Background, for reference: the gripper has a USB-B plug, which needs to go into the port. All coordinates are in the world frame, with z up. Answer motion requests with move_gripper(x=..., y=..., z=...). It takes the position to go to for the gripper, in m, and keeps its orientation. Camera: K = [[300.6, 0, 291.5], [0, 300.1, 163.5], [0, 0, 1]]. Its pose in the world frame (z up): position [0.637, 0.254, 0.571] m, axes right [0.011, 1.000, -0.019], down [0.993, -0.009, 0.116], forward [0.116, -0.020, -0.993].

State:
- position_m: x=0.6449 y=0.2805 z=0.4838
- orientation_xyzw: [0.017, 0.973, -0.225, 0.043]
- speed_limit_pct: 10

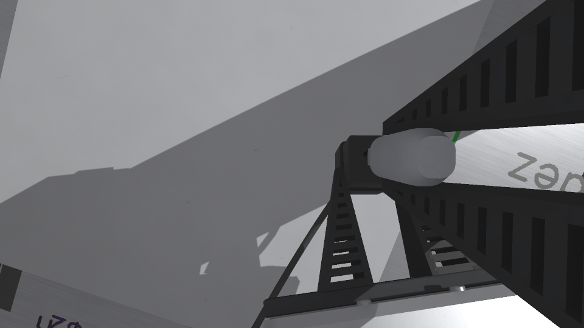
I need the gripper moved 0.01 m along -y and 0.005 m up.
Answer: move_gripper(x=0.6449, y=0.2705, z=0.4888)
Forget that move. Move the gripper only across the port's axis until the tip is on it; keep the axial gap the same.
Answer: move_gripper(x=0.6404, y=0.2854, z=0.4821)
